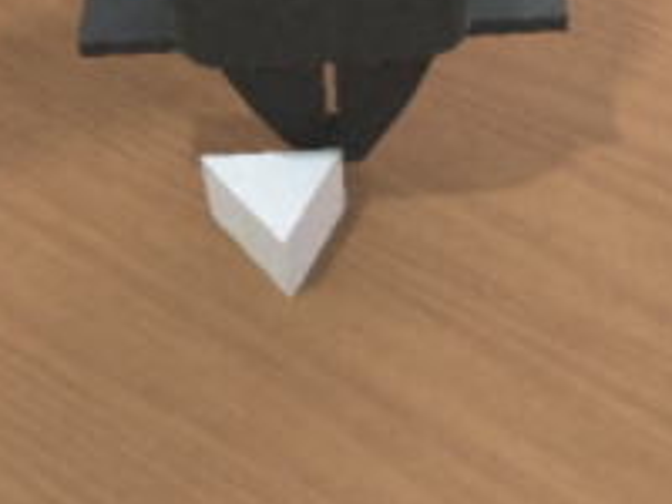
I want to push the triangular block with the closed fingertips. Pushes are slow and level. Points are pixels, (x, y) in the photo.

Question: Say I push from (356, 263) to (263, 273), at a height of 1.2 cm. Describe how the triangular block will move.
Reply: It slides, and turns clockwise by about 40° (seen from above).

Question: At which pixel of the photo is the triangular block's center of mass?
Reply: (278, 211)
